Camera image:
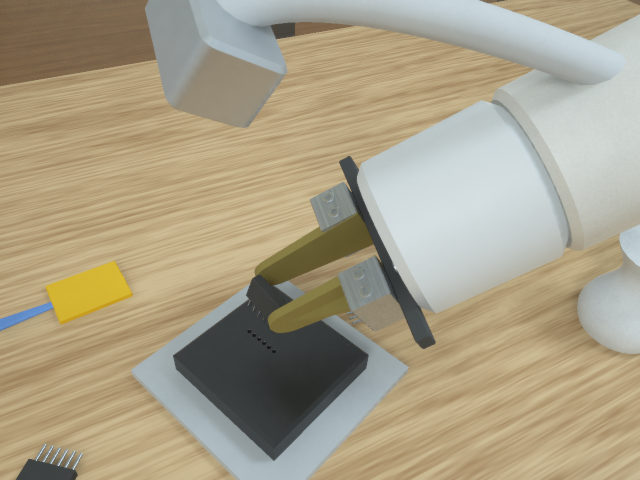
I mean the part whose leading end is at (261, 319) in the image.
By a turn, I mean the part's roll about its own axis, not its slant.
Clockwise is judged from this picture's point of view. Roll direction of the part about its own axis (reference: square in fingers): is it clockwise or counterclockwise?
Counterclockwise

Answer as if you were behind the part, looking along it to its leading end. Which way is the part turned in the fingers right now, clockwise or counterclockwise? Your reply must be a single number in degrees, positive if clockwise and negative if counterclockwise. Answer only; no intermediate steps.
-27

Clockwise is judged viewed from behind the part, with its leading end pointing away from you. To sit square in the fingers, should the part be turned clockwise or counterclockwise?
Clockwise
